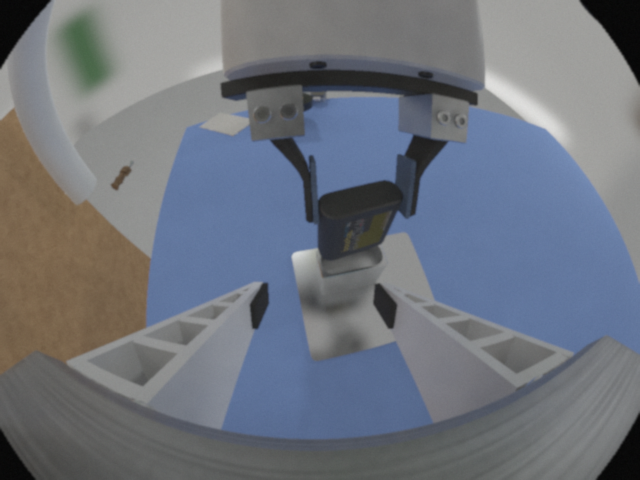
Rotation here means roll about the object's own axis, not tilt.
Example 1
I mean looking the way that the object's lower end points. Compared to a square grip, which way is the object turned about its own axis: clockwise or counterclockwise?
Counterclockwise
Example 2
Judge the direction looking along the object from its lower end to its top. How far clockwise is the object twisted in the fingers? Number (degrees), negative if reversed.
14.9
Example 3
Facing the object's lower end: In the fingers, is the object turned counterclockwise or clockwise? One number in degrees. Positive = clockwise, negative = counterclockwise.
14.9
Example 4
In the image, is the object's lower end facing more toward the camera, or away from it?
Away
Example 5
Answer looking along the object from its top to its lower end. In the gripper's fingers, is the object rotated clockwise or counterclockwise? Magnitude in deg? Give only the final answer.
Counterclockwise, 14.9°
